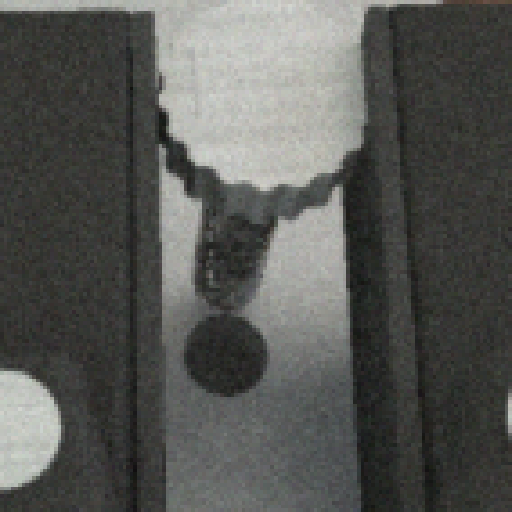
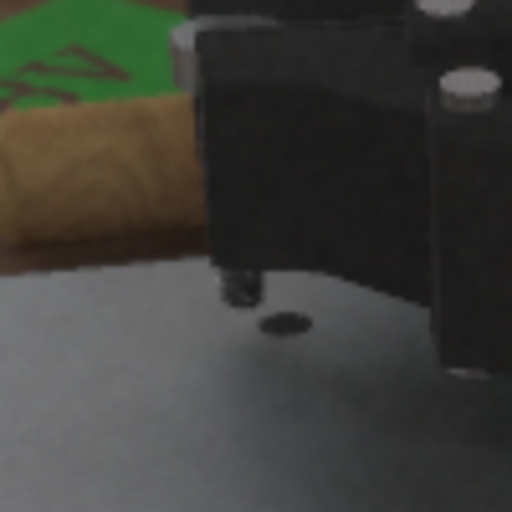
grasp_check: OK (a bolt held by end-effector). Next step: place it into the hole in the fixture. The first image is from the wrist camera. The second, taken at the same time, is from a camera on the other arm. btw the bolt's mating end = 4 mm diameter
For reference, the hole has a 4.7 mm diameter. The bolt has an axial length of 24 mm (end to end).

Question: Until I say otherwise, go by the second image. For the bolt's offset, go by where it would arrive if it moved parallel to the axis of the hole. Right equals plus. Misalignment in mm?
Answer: -3.6 mm
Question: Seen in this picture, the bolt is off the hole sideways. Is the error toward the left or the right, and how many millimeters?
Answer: Toward the left, 3.6 mm
